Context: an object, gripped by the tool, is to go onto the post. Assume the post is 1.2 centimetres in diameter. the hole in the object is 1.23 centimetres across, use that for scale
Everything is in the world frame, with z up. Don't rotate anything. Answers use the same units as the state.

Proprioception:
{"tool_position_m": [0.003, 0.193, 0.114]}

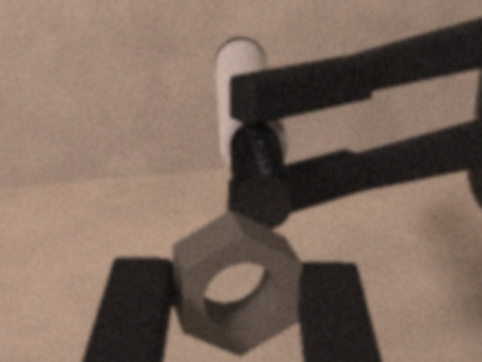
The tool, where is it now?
[0.003, 0.193, 0.114]
